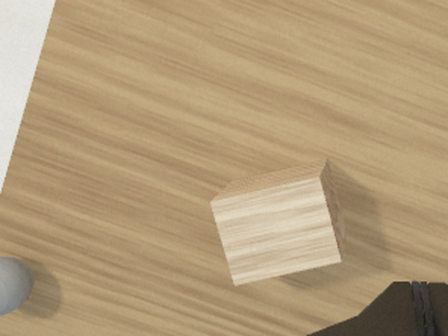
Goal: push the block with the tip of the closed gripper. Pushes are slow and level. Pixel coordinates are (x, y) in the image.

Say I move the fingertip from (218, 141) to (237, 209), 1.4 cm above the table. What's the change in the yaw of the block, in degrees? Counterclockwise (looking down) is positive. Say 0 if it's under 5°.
34
